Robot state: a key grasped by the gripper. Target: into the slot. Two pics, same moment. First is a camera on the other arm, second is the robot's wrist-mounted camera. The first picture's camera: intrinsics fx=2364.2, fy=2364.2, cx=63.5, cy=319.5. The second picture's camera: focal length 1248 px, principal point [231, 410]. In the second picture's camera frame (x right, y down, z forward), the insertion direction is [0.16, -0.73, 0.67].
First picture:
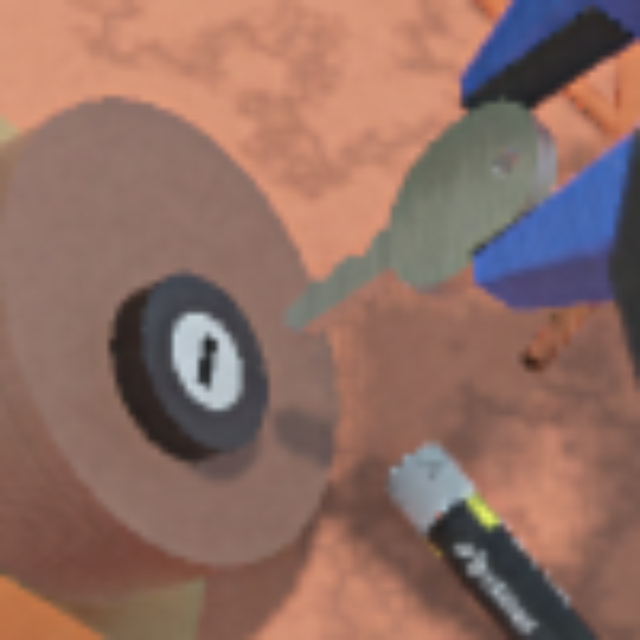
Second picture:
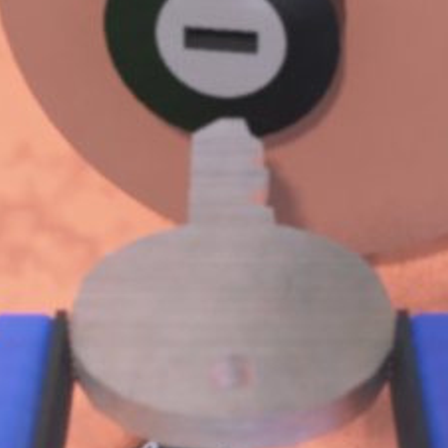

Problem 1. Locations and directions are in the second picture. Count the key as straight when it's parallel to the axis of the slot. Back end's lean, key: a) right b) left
a
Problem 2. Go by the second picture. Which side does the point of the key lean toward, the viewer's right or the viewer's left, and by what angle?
The viewer's left, 7.1°
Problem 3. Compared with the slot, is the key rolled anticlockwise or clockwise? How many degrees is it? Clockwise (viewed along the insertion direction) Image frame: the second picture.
0.0°
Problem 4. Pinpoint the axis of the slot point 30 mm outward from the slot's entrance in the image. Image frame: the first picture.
[381, 291]
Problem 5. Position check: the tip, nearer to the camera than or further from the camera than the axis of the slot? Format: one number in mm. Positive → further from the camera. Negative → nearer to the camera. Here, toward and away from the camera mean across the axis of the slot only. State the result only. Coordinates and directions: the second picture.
+1.4
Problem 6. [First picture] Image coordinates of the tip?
[291, 322]
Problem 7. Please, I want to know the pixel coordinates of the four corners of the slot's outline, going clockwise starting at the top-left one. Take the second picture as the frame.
[183, 25], [258, 31], [258, 54], [183, 49]
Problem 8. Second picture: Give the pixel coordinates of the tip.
[231, 130]
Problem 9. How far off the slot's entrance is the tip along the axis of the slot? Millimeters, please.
12.6 mm
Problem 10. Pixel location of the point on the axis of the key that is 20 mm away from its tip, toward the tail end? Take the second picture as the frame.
[231, 243]
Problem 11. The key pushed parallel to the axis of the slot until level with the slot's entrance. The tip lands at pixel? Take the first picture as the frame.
[221, 350]
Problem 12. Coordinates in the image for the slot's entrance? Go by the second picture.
[220, 40]
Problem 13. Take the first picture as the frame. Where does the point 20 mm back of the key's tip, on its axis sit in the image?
[400, 247]
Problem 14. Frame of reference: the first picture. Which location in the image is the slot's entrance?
[206, 361]
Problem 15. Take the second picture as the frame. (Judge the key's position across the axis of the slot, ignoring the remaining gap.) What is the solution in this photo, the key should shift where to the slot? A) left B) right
A
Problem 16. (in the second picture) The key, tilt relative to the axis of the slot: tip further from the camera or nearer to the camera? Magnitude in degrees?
8.3° further
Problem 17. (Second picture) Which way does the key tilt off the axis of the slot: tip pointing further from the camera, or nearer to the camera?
further
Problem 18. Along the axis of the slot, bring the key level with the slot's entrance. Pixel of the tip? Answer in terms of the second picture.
[250, 61]
